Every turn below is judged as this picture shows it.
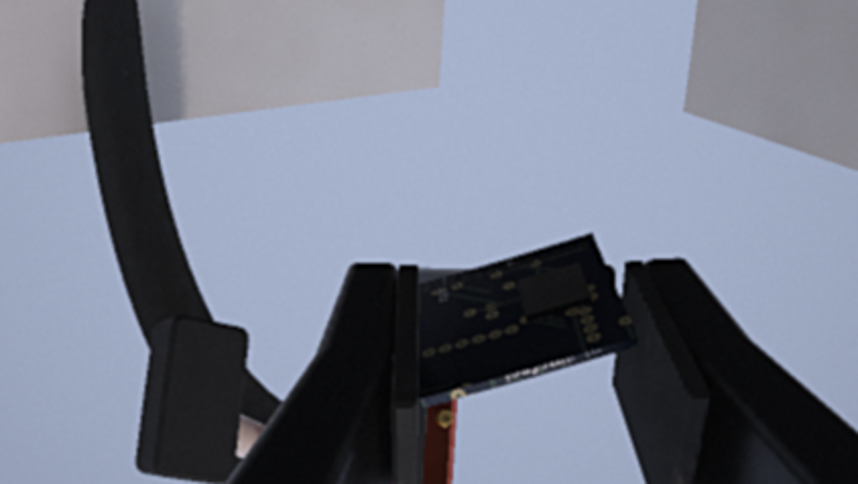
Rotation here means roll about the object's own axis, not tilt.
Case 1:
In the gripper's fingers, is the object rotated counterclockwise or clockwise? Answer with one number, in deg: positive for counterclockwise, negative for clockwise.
18
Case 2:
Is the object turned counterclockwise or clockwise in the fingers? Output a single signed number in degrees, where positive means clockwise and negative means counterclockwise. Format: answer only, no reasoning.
-18
